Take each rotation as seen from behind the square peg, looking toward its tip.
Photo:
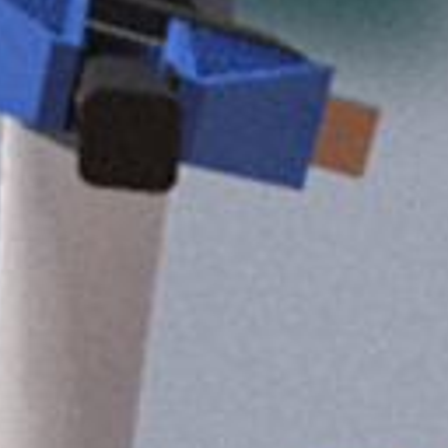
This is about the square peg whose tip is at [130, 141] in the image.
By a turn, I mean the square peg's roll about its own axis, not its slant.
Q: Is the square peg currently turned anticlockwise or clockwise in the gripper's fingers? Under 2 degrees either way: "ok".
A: clockwise
